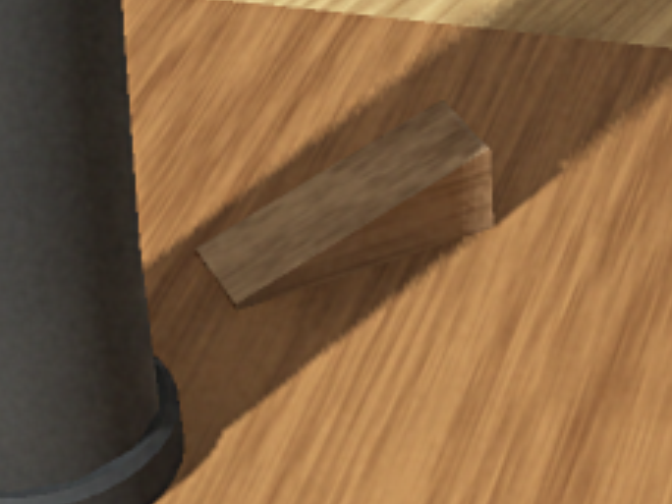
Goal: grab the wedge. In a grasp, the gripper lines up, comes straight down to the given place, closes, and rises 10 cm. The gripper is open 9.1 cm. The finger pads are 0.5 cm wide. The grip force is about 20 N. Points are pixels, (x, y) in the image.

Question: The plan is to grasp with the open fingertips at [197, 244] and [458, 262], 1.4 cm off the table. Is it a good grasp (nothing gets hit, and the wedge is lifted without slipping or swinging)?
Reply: No.
